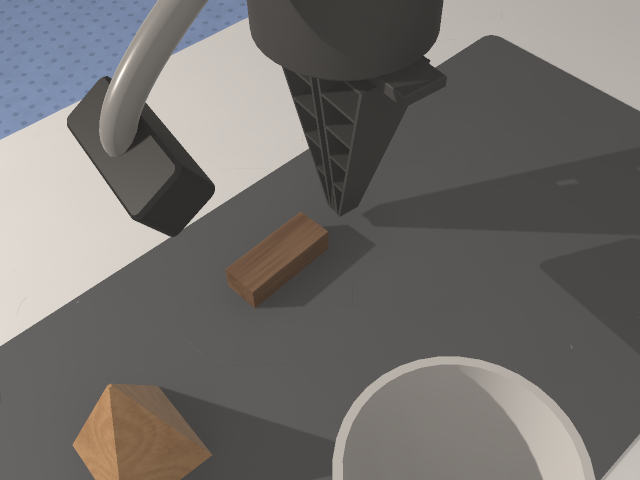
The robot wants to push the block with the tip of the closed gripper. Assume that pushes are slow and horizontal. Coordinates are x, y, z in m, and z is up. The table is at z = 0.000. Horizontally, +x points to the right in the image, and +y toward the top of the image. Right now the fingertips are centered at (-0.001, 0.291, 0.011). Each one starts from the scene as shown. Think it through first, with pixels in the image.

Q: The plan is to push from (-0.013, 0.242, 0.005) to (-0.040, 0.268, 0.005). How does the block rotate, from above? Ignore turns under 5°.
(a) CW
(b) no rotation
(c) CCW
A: Center of mass: (278, 258)
Path: (322, 281) to (274, 244)
Looking along the push, its line passes 0.007 m right of the center of mass.
Pushing on the right turns it counterclockwise.
Answer: c

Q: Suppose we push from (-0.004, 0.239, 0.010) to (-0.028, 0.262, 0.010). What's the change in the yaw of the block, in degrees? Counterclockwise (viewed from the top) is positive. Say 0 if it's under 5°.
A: Center of mass: (278, 258)
Path: (340, 279) to (295, 245)
Looking along the push, its line passes 0.011 m right of the center of mass.
Pushing on the right turns it counterclockwise.
Answer: 26

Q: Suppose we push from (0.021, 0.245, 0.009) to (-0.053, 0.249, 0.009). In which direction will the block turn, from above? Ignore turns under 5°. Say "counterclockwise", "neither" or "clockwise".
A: Center of mass: (278, 258)
Path: (387, 270) to (248, 266)
Looking along the push, its line passes 0.007 m left of the center of mass.
Pushing on the left turns it clockwise.
Answer: clockwise

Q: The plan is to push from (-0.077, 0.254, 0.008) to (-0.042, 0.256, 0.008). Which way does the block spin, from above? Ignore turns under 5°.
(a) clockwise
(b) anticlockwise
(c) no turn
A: Center of mass: (278, 258)
Path: (204, 260) to (267, 257)
The line of the push goes through the center of mass.
The fingertip meets that side 46° from head-on, so it slides along it, and the force ends up right of the center of mass.
That turns it counterclockwise.
Answer: b

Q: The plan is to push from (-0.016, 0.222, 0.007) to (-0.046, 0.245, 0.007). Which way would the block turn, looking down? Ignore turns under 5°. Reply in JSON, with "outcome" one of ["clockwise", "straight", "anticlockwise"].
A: Center of mass: (278, 258)
Path: (316, 309) to (261, 274)
Looking along the push, its line passes 0.014 m left of the center of mass.
Pushing on the left turns it clockwise.
Answer: {"outcome": "clockwise"}
